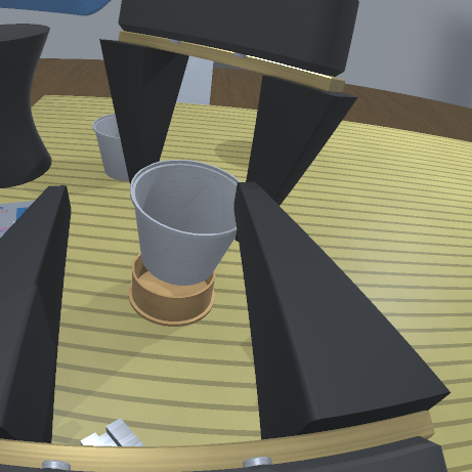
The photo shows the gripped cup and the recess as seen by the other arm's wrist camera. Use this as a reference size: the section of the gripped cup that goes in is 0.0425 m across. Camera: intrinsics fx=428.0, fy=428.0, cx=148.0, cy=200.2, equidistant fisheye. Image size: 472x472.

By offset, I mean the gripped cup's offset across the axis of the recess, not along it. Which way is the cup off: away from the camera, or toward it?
toward

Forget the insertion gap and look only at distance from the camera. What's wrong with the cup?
Too close to the camera.

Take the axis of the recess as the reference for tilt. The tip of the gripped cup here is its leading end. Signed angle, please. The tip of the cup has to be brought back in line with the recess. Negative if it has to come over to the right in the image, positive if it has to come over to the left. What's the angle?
-5°

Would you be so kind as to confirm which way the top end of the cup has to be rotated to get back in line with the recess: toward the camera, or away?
Away

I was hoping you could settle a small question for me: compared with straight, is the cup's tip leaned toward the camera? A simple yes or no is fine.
No

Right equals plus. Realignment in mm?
-2.0 mm

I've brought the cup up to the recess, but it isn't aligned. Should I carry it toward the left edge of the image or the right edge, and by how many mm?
The left edge, 2.0 mm

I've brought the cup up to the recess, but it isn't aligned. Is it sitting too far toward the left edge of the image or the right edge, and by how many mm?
The right edge, 2.0 mm
